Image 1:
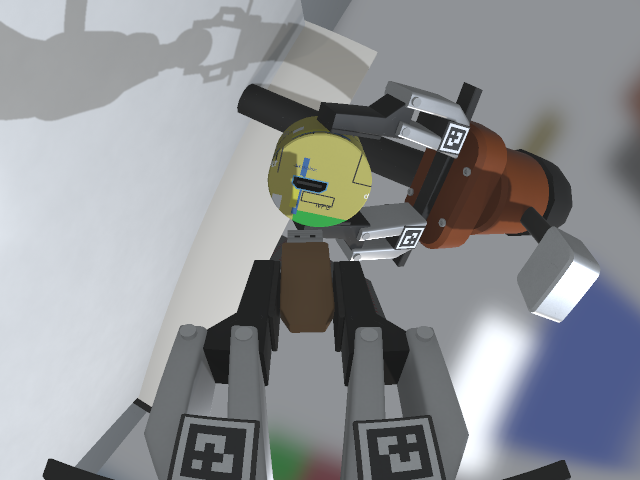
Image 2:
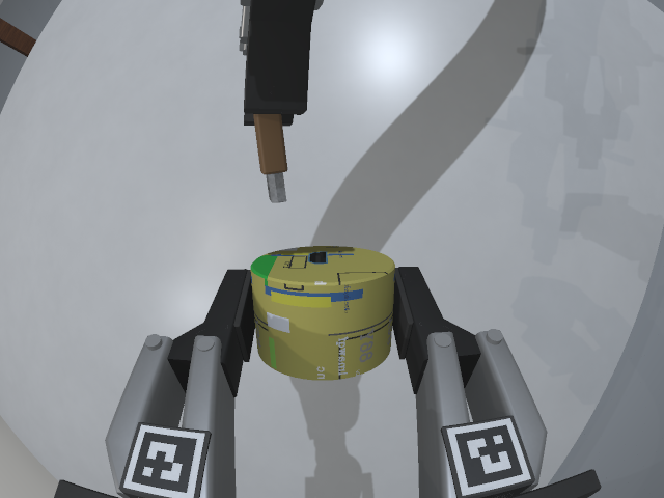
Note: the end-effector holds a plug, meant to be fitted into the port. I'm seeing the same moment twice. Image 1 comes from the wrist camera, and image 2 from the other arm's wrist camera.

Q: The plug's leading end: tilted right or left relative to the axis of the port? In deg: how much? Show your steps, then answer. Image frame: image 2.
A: Leading end at (277,200)
20 mm back along its center line: (269,137)
If it were straight, that would be at (276,137)
The difference has a component of 6.8 px left
At about 3.17 px/mm, that's 6.8 / 3.17 = 2.1 mm
Its back end leans asin(2.1 / 20) = 6° that way, so its leading end points right
=> Right, 6°
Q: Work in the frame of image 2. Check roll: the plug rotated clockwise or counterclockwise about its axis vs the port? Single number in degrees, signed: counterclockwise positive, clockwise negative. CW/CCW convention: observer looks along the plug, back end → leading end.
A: 12
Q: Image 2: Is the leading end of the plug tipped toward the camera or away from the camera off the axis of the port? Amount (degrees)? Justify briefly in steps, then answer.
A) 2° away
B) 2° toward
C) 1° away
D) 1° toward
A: If it were straight, the plug would be seen about 85° from end-on
It's seen about 83° from end-on
Its back end leans 85 - 83 = 2° toward the camera, so its leading end points away from the camera
=> A
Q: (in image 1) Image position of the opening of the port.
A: (309,185)
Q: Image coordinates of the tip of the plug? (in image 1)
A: (304,233)
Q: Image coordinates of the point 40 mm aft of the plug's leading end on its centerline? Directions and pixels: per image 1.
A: (307,313)
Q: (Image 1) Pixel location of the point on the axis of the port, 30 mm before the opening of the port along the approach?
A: (308,221)
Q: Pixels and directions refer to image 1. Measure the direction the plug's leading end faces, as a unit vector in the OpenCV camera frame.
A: [-0.05, -0.67, 0.74]
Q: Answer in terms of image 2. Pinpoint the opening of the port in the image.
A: (317,257)
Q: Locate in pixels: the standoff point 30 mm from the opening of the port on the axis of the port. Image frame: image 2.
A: (316,165)
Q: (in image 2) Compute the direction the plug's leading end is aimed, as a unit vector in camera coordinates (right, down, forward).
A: [0.11, 0.95, 0.28]
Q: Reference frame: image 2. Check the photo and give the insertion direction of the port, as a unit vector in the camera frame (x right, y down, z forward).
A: [0.01, 0.97, 0.22]
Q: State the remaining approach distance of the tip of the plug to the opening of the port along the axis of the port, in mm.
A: 19.3 mm
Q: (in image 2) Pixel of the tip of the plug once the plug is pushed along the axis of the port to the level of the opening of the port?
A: (279,258)
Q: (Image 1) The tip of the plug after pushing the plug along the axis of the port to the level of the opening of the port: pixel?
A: (305,209)
